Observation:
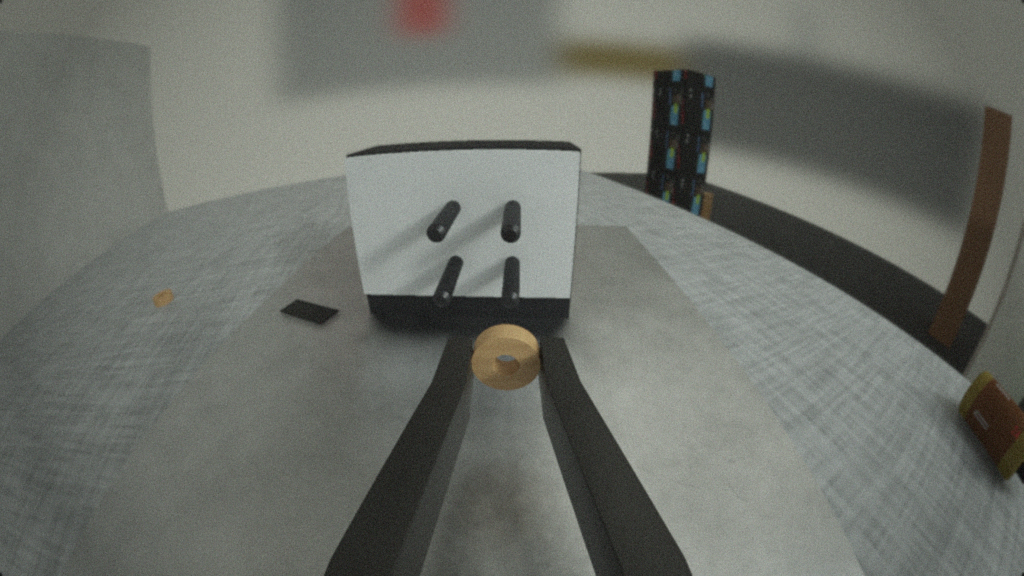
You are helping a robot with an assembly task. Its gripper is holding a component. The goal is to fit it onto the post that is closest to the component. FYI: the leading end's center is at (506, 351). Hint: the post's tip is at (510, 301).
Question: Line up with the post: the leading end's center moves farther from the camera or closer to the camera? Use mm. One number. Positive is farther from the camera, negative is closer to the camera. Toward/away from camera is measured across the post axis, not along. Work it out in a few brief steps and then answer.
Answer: Leading end at (506, 351), post at (510, 301)
Gap along the axis ≈ 40.8 mm
Pushed straight on, it lands at (509, 294)
Its miss has a component of 7.7 px closer to the camera
Scale that way ≈ 1.99 px/mm
Offset = 7.7 / 1.99 = 3.9 mm
=> +3.9

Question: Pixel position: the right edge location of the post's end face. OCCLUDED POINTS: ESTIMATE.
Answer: (515, 302)

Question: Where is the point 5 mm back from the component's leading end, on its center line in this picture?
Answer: (506, 360)

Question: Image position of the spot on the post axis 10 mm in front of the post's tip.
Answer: (509, 313)

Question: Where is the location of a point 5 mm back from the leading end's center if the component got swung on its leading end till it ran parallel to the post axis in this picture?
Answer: (506, 360)
